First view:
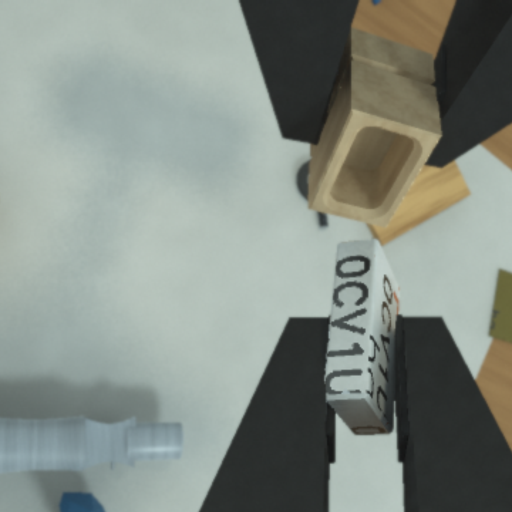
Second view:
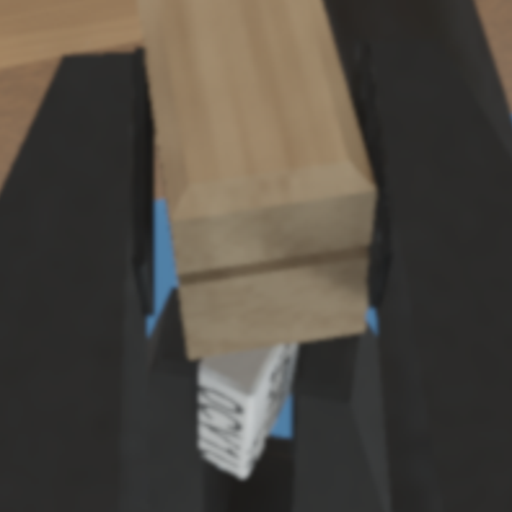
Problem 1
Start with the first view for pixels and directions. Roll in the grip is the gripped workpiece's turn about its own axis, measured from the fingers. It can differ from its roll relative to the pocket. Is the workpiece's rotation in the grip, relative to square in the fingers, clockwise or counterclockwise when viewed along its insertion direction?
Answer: Counterclockwise

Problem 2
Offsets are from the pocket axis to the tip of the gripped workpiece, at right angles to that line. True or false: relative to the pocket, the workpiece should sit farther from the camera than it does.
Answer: False

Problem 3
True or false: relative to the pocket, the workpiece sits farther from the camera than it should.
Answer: True

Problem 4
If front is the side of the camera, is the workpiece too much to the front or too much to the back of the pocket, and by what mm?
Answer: Too much to the back, 1.3 mm.

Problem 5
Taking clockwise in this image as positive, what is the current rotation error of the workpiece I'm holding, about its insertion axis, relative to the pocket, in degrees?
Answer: -36°

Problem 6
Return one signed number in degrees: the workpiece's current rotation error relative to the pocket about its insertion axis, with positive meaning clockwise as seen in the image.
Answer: -36

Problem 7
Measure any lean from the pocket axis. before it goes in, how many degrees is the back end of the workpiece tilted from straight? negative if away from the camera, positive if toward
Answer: -4°

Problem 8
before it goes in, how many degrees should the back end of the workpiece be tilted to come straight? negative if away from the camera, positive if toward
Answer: +4°

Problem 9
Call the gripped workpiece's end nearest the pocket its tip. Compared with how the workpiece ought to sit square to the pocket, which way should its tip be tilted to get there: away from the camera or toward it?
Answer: Away from the camera

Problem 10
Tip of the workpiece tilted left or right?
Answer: Right

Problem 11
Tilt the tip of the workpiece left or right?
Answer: Left

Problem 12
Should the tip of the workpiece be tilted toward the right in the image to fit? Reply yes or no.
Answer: no
